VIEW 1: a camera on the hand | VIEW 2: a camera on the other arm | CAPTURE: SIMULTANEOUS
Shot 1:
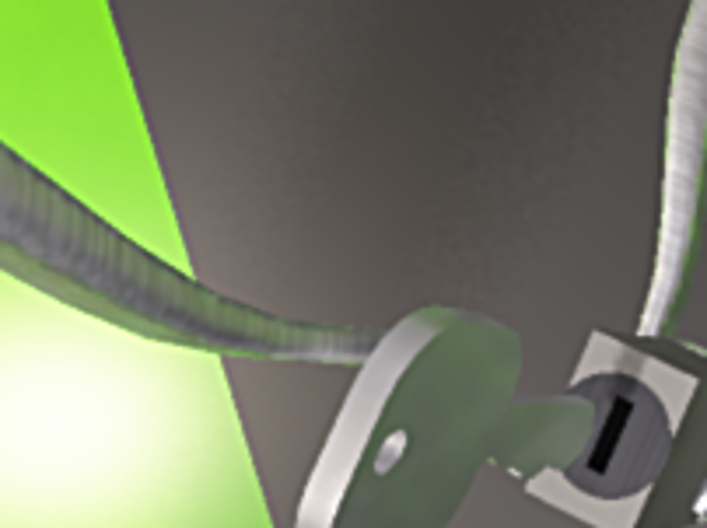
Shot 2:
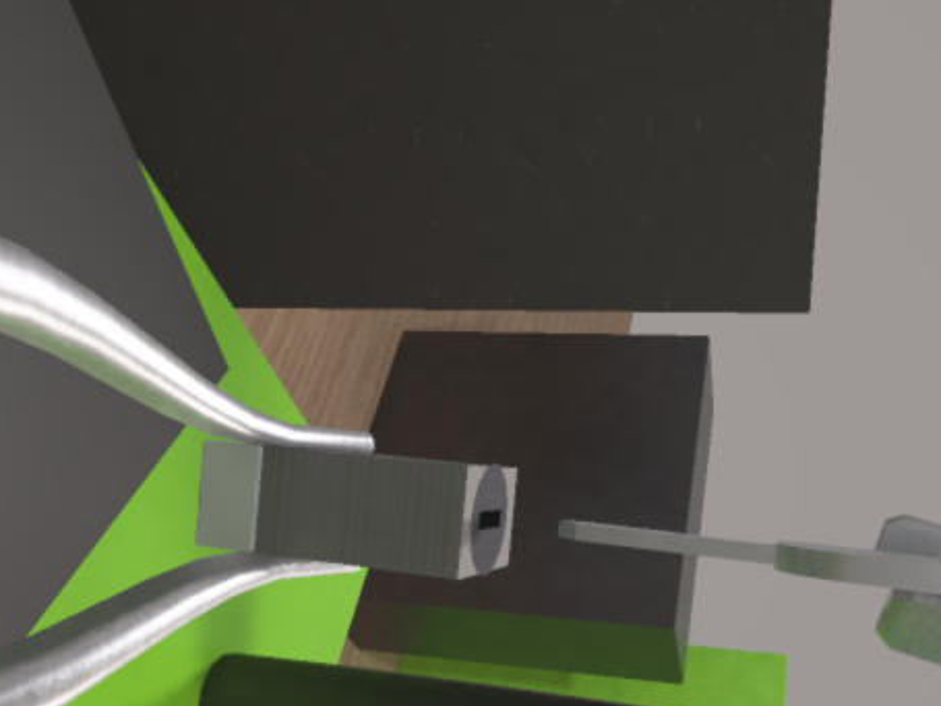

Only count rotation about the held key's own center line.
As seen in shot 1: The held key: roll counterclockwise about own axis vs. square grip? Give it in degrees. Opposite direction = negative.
-22
